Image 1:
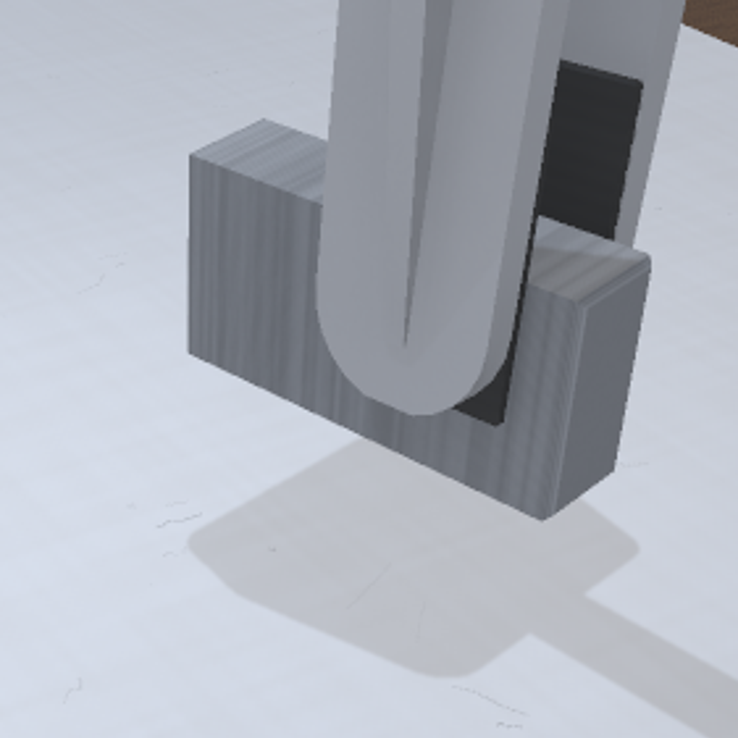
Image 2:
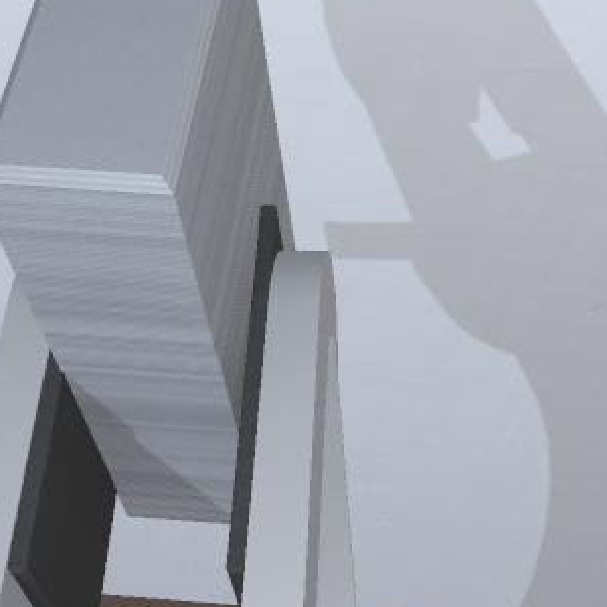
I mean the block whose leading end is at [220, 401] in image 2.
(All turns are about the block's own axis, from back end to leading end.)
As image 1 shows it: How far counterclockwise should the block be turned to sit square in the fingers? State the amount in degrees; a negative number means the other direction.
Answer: -5
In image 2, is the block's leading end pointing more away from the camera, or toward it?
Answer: Away
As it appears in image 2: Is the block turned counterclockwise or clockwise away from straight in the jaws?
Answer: Clockwise
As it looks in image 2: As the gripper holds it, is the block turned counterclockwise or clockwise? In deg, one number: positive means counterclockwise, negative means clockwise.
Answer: -5
